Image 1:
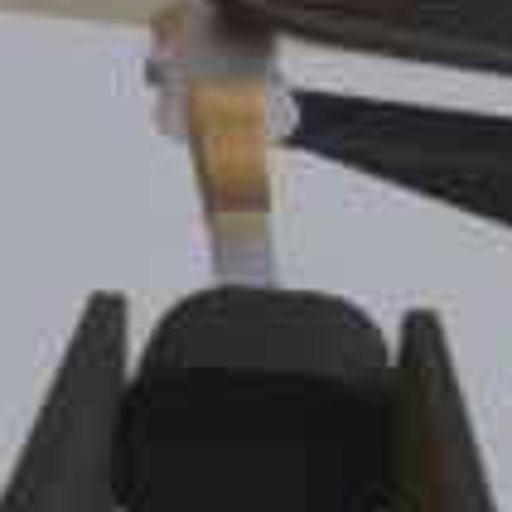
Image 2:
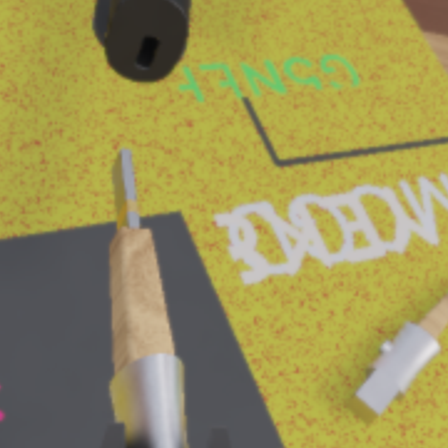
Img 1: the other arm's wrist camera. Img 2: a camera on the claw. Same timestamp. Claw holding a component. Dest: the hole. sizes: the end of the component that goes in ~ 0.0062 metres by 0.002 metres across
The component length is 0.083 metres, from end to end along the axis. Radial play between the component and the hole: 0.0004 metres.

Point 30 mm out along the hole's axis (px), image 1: (262, 257)
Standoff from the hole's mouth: 29 mm
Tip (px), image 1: (247, 282)
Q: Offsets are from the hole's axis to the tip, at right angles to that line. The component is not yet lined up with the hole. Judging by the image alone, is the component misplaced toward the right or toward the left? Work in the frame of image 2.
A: Toward the left
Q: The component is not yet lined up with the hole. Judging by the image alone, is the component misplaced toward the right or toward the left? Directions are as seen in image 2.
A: Toward the left
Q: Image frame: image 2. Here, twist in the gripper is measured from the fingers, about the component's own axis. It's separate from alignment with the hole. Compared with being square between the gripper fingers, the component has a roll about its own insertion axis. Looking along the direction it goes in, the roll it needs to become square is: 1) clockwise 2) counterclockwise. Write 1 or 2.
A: 2
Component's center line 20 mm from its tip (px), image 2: (132, 261)
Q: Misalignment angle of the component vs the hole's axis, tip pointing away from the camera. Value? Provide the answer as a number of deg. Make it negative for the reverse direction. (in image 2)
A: -11
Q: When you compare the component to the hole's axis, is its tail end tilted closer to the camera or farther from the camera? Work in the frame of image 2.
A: Farther
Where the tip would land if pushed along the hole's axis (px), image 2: (133, 54)
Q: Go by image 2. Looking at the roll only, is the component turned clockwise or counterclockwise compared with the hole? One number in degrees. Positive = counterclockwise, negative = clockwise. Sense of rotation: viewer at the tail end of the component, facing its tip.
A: -1
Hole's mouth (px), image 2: (147, 53)
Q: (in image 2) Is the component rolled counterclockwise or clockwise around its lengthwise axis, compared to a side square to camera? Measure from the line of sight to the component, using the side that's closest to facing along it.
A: Clockwise
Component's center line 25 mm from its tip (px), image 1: (233, 170)
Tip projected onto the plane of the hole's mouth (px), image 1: (220, 385)
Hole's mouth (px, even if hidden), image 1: (238, 358)
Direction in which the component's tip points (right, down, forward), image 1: [0.15, 0.41, -0.90]
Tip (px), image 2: (120, 159)
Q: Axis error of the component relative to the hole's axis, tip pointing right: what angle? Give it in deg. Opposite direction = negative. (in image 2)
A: -11
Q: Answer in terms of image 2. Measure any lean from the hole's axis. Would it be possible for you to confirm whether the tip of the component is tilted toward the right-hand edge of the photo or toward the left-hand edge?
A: It is tilted toward the left-hand edge.
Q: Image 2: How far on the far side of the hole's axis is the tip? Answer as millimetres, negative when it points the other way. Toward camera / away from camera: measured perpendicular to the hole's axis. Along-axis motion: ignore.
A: 1
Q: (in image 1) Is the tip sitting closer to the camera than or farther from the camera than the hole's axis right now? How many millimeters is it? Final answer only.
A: 3 mm farther
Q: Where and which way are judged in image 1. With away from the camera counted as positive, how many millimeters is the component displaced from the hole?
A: 3 mm
